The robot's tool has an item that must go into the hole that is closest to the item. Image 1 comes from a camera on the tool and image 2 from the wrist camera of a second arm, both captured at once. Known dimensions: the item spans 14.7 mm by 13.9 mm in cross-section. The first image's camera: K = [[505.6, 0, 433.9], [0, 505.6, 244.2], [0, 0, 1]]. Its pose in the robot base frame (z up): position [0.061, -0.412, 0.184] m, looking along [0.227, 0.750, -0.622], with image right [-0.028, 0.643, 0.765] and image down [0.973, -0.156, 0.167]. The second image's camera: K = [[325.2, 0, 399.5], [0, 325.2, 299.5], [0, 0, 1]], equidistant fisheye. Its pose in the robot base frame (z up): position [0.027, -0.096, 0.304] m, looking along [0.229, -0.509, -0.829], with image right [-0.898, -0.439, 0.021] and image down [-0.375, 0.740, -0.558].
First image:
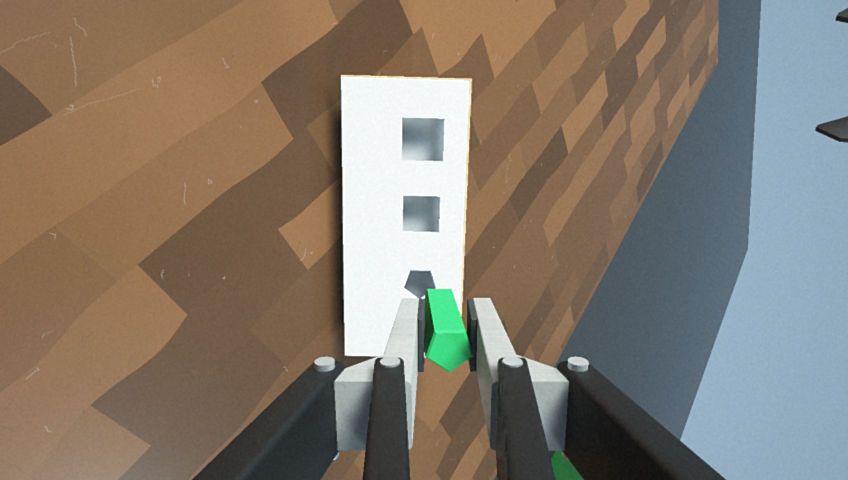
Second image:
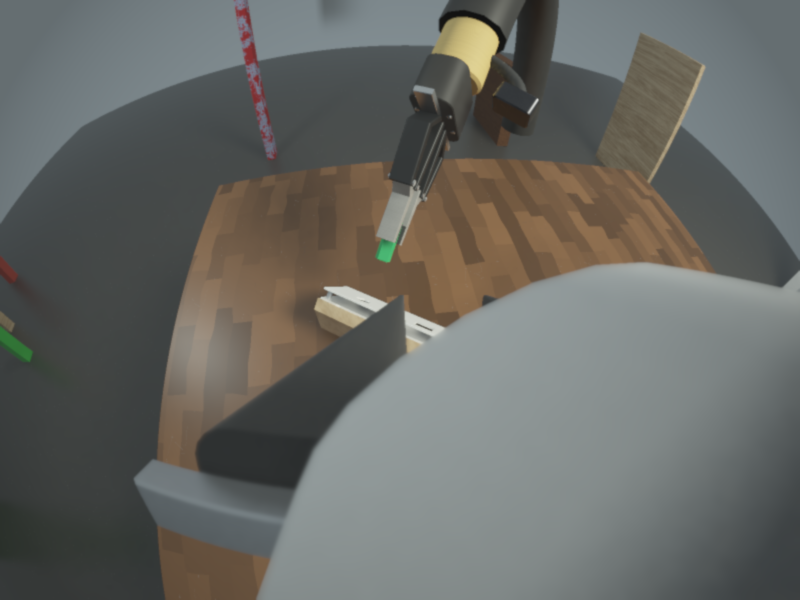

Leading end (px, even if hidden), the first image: (439, 303)
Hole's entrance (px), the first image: (419, 284)
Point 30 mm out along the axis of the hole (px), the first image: (417, 306)
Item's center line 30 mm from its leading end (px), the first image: (446, 337)
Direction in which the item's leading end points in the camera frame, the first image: [-0.07, -0.24, 0.97]
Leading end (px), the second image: (382, 260)
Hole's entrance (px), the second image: (363, 300)
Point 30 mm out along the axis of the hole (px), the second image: (374, 271)
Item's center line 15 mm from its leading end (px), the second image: (387, 245)
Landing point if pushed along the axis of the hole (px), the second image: (366, 303)
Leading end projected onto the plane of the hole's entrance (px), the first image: (438, 271)
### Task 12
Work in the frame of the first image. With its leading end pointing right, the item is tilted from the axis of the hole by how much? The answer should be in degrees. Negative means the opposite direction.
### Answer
-4
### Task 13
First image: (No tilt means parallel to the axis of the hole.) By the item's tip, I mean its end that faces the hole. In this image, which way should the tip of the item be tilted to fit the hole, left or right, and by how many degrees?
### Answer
Right, 4 degrees
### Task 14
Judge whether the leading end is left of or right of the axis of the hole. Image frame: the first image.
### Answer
Right
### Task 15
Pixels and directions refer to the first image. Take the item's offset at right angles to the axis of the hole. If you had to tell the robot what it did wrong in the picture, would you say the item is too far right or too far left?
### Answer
I'd say it's too far right.
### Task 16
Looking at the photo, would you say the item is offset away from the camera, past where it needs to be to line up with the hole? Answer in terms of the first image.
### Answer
No
